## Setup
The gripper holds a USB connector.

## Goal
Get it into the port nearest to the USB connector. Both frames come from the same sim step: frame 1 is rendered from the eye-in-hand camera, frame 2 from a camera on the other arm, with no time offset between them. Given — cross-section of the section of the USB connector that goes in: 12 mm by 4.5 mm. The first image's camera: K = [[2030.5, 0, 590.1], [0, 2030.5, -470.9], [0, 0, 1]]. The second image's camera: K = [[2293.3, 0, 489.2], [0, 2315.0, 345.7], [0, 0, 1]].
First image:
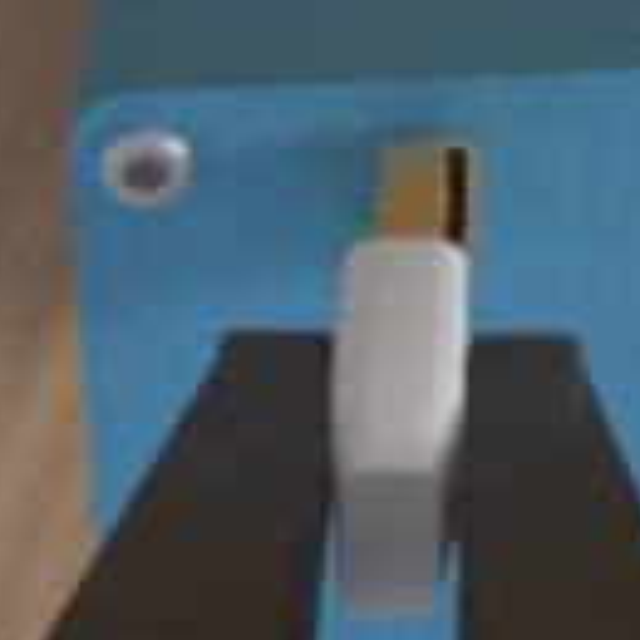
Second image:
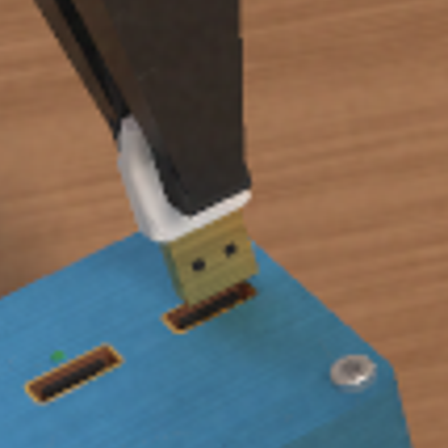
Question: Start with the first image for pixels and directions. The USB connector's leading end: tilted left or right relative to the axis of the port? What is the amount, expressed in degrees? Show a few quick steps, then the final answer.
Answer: Leading end at (413, 204)
20 mm back along its center line: (398, 423)
If it were straight, that would be at (428, 423)
The difference has a component of 30.0 px left
At about 16.0 px/mm, that's 30.0 / 16.0 = 1.9 mm
Its back end leans asin(1.9 / 20) = 5° that way, so its leading end points right
Answer: Right, 5°
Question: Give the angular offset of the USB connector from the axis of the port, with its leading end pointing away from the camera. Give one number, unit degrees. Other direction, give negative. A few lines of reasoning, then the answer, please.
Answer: Leading end at (413, 204)
20 mm back along its center line: (398, 423)
If it were straight, that would be at (428, 423)
The difference has a component of 3.0 px closer to the camera
At about 11.88 px/mm, that's 3.0 / 11.88 = 0.3 mm
Its back end leans asin(0.3 / 20) = 1° that way, so its leading end points farther from the camera
Answer: 1
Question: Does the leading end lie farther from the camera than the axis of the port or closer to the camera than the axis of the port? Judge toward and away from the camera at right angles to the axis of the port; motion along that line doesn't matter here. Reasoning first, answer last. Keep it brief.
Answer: The first image: leading end at (413, 204), port at (431, 219)
The second image: leading end at (218, 285), port at (209, 305)
Let g be the gap along the axis, d the offset away from the first image's camera, and s the offset to the right in the first image
s ≈ -1.2 mm
In the first image it looks -1.1 mm out along the axis: 0.66 g + 0.75 d = -1.1
In the second image it looks 2.4 mm out along the axis: 0.82 g - 0.21 d - 0.53 s = 2.4
Solving: g = 1.4 mm, d = -2.7 mm
Answer: Closer
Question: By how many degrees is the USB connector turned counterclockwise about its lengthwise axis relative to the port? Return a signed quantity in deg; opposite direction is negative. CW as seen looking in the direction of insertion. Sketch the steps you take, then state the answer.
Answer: Across its leading end, its midline runs from (382, 204) to (444, 205)
Matched to the port, that would run from (382, 204) to (444, 205)
So it's rolled about 0°
Answer: 0
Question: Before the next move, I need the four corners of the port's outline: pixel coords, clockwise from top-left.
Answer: (395, 150), (468, 147), (464, 284), (394, 288)
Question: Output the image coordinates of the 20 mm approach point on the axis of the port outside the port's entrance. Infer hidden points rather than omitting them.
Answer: (448, 435)
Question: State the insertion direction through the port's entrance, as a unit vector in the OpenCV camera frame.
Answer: [-0.13, -0.39, 0.91]
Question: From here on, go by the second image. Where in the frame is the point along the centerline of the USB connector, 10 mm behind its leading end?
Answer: (199, 227)
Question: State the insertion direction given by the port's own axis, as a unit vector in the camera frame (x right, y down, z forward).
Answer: [0.16, 0.78, 0.61]
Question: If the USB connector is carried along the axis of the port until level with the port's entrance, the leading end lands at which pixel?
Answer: (220, 293)
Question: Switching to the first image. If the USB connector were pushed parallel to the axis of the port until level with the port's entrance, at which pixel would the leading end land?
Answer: (412, 191)
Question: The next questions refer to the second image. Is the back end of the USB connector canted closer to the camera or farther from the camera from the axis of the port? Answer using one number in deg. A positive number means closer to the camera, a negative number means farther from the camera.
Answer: -5
